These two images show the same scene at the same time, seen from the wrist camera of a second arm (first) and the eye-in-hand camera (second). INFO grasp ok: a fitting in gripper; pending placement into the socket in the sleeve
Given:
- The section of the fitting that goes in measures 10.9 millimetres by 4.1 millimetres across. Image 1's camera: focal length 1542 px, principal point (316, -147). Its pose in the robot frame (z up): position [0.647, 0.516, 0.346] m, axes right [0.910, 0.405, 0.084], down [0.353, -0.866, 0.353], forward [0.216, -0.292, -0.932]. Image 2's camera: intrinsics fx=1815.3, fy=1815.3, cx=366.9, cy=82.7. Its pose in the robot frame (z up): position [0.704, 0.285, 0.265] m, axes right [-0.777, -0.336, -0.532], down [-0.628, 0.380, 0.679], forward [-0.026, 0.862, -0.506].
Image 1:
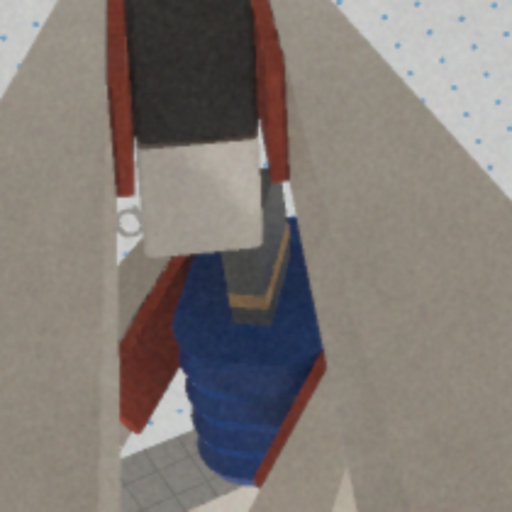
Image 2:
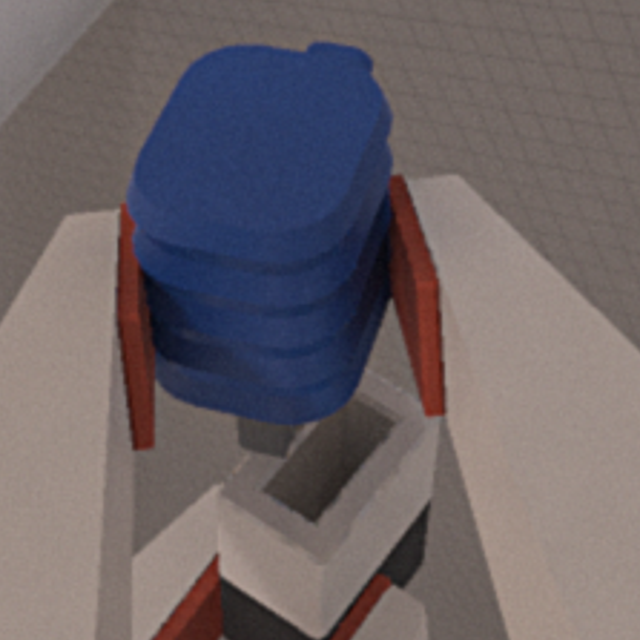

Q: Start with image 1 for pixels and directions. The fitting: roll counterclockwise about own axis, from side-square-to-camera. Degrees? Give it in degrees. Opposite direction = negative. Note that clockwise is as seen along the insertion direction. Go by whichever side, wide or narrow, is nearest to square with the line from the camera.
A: 19
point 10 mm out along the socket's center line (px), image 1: (203, 267)
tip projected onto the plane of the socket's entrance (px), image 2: (282, 421)

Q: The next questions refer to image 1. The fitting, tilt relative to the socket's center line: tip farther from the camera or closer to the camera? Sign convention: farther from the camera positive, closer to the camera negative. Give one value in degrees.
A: -3

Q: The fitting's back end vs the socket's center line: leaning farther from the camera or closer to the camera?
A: farther
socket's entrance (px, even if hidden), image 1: (198, 194)
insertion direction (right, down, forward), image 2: [-0.03, 0.69, 0.73]
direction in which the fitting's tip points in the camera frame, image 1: [-0.10, -0.86, -0.51]

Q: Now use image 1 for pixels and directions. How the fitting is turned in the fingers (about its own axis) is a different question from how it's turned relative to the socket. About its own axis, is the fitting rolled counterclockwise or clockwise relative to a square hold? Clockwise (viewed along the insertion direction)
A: clockwise
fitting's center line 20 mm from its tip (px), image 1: (271, 333)
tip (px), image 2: (282, 411)

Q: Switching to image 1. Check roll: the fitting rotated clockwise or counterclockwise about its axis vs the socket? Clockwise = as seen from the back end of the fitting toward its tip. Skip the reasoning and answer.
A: counterclockwise
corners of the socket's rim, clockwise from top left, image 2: (345, 387), (397, 419), (314, 520), (261, 486)

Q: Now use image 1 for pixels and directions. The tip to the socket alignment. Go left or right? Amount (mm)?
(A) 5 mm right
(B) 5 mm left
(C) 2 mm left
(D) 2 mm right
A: B

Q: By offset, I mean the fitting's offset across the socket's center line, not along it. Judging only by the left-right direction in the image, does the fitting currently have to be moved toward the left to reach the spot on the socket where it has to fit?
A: Yes
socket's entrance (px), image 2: (330, 452)
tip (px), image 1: (249, 199)
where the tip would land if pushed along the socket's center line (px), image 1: (248, 188)

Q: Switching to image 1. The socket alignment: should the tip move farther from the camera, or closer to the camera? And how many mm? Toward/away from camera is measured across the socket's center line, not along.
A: 0 mm
